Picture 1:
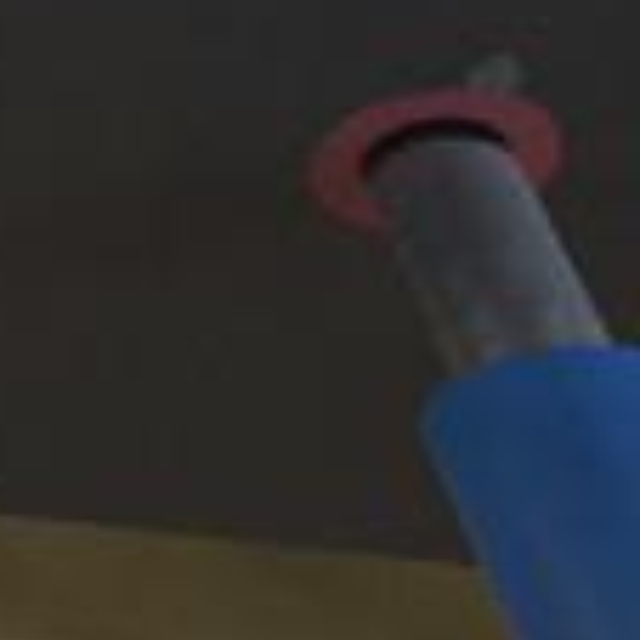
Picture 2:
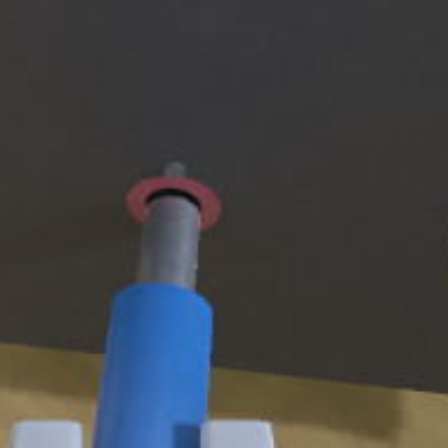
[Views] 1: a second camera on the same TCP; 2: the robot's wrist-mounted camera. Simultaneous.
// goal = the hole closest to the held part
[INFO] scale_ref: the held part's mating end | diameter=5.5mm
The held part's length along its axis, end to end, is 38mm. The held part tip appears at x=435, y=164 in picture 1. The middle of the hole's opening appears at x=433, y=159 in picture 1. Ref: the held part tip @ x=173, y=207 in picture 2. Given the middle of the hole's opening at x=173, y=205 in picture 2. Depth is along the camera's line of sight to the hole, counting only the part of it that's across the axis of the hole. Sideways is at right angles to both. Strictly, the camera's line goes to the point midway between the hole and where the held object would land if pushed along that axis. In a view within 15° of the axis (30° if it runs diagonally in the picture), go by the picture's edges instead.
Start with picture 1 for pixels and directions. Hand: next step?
It's lined up and straight, so guide it straight in.
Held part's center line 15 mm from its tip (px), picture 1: x=607, y=515
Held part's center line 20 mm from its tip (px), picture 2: x=151, y=411
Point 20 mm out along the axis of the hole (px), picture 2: x=151, y=407
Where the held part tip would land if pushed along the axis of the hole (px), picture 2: x=173, y=205
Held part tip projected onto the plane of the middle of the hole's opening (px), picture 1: x=433, y=160
